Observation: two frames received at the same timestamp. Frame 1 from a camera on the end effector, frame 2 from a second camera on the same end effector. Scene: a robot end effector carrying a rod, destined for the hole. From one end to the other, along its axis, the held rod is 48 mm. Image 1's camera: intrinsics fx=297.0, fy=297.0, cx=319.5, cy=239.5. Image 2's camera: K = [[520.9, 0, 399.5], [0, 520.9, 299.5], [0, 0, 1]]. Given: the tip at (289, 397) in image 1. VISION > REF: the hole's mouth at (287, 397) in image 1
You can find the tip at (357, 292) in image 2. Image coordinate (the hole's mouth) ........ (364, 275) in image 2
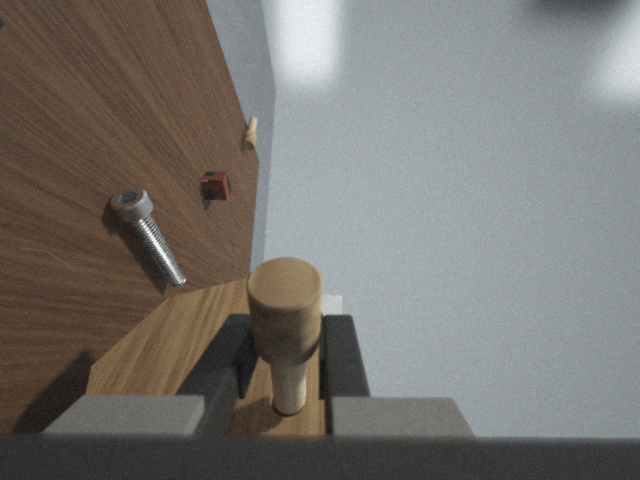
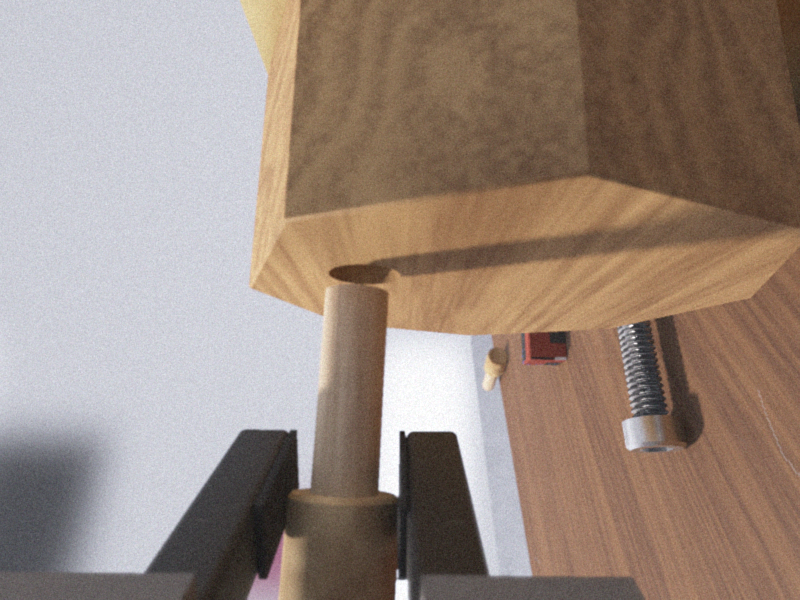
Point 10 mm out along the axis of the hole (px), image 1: (286, 380)
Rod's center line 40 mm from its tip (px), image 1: (285, 305)
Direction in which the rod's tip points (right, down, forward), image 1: [-0.04, 0.80, 0.60]
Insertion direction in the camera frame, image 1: [-0.02, 0.80, 0.59]
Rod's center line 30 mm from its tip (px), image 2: (343, 507)
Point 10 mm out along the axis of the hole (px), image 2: (361, 340)
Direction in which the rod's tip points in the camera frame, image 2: [0.04, -0.97, 0.24]
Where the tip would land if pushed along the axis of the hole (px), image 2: (358, 272)
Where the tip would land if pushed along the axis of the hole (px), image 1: (290, 402)
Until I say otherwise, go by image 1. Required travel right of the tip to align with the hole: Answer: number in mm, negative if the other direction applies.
-1
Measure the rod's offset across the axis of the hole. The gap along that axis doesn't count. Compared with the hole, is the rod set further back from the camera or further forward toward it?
Further forward
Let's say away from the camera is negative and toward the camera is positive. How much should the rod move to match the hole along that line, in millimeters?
-1 mm
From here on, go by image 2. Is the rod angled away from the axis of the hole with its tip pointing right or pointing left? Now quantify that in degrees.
Right, 1°
